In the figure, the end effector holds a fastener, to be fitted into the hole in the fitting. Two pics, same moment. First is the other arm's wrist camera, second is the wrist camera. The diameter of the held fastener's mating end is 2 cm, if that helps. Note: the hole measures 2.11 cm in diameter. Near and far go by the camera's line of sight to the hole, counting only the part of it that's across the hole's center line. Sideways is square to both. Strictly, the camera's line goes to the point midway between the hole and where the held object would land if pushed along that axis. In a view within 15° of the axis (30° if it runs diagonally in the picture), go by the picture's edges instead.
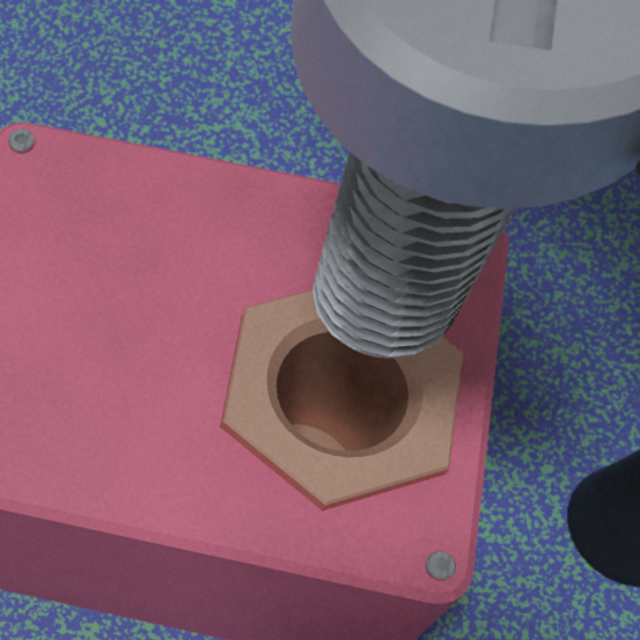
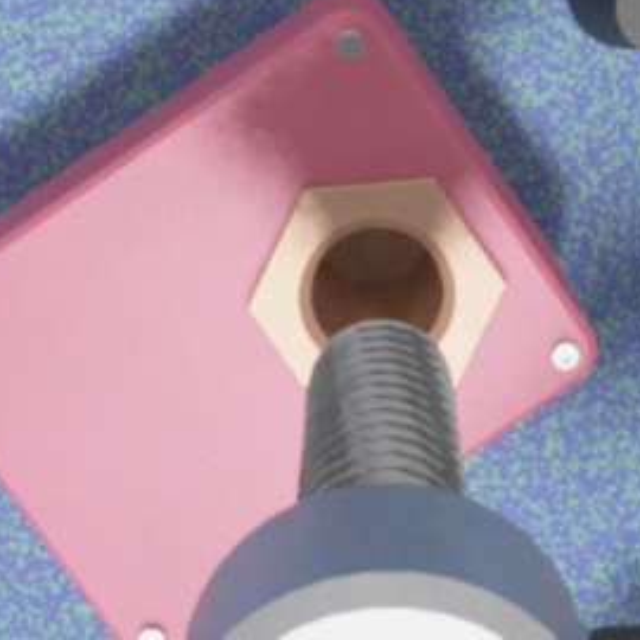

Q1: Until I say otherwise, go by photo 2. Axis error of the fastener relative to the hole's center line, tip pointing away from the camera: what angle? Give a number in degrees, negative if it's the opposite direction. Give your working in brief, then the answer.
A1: If it were straight, the fastener would be seen about 22° from end-on
It's seen about 27° from end-on
Its tail end leans 27 - 22 = 5° away from the camera, so its tip points toward the camera
=> -5

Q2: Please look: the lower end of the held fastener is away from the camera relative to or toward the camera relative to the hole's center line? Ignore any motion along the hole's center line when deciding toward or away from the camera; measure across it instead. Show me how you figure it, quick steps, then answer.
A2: Photo 2: tip at [380, 385], hole at [377, 296]
Photo 1: tip at [385, 295], hole at [344, 385]
Let g be the gap along the axis, d the offset away from photo 2's camera, and s the offset to the right in photo 2
s ≈ -0.1 mm
In photo 2 it looks 11.5 mm out along the axis: 0.31 g + 0.95 d = 11.5
In photo 1 it looks 13.3 mm out along the axis: 0.47 g - 0.85 d - 0.25 s = 13.3
Solving: g = 31.5 mm, d = 1.8 mm
=> Away

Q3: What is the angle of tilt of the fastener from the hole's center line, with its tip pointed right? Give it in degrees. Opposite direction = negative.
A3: 1
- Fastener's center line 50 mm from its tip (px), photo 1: [473, 77]
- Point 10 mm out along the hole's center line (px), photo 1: [359, 357]
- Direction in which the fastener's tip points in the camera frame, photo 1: [0.06, 0.33, 0.94]
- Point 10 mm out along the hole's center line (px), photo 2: [378, 318]
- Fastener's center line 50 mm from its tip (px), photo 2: [384, 623]
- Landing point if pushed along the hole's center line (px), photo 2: [376, 308]
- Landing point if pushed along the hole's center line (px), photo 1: [336, 391]

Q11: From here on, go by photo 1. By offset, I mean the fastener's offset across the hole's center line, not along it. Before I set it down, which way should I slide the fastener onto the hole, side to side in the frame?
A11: Right

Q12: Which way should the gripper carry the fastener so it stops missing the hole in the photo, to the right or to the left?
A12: It should carry it to the right.
